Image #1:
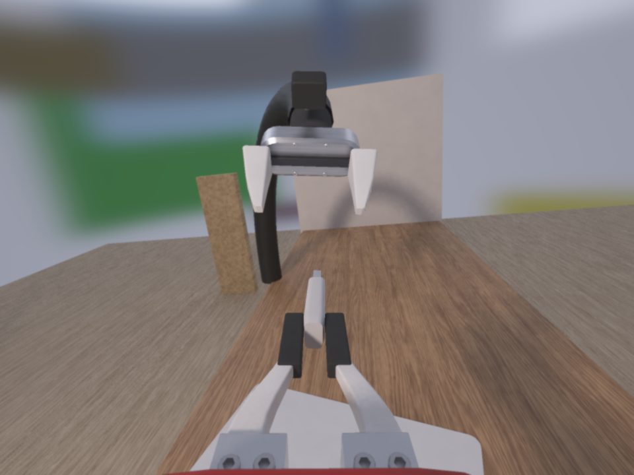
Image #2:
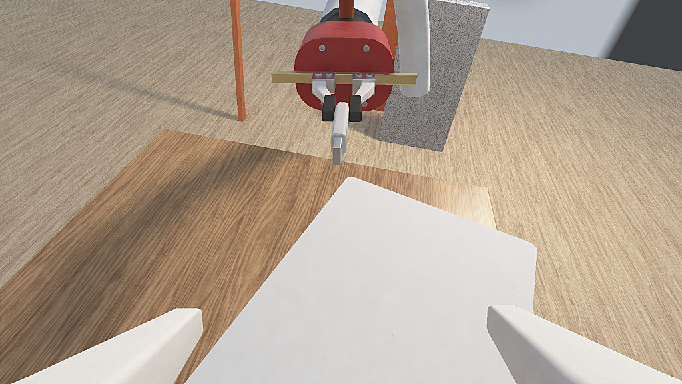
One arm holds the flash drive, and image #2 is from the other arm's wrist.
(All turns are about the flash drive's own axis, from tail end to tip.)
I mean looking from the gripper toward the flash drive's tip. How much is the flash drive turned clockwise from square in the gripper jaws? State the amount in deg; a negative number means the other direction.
-1
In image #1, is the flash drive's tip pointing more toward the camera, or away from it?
away
